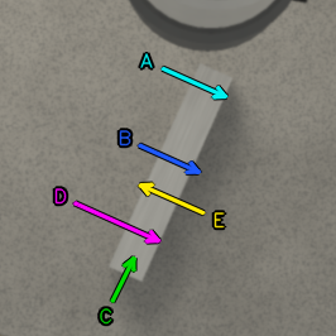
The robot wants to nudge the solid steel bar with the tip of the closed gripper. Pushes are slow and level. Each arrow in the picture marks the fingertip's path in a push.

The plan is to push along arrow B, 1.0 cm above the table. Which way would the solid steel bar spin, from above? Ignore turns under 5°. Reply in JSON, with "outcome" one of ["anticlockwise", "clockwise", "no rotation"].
{"outcome": "clockwise"}
